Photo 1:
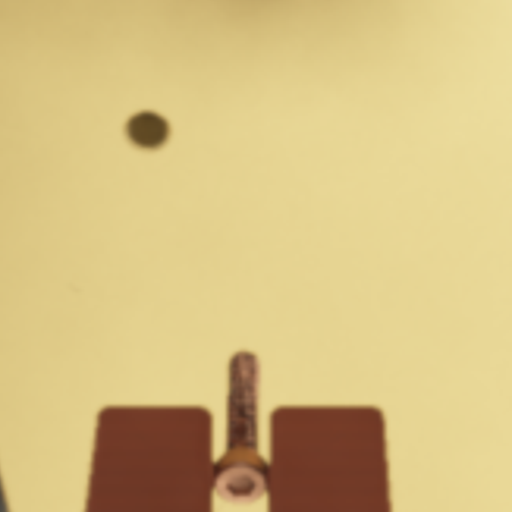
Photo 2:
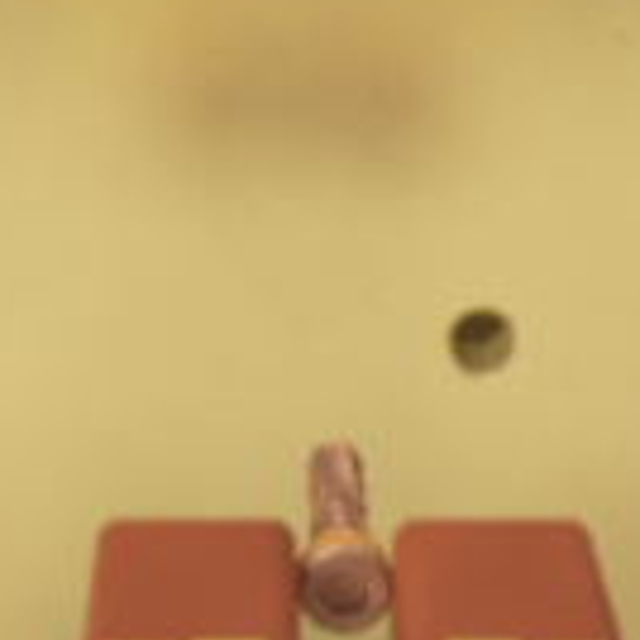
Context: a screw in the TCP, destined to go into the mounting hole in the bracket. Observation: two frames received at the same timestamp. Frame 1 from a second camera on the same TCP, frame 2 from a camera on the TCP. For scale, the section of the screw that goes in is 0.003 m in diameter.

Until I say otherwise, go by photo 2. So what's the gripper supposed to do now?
Move the screw 9.8 mm to the right and 6.5 mm further from the camera. Then guide it straight in.
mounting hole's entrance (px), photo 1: (147, 131)
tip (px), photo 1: (244, 362)
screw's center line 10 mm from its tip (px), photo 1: (242, 433)
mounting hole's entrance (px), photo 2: (482, 344)
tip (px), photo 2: (334, 465)
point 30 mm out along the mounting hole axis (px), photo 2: (526, 519)
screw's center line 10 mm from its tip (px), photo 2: (340, 537)
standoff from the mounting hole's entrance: 33.8 mm
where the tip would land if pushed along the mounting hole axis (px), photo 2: (318, 275)
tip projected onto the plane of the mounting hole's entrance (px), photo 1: (249, 168)
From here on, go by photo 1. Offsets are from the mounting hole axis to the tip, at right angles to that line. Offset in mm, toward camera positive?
-3.8 mm
